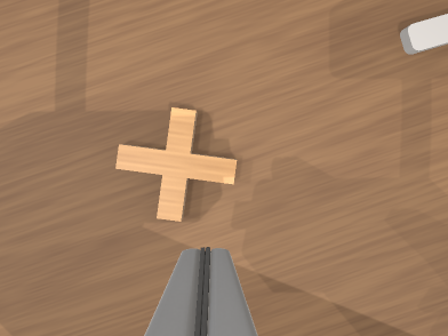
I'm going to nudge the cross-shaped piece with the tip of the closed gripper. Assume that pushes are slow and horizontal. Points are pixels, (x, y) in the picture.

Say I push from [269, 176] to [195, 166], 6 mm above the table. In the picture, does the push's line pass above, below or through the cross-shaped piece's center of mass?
Through it

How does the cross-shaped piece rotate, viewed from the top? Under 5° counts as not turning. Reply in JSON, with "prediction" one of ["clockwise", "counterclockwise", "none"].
{"prediction": "none"}
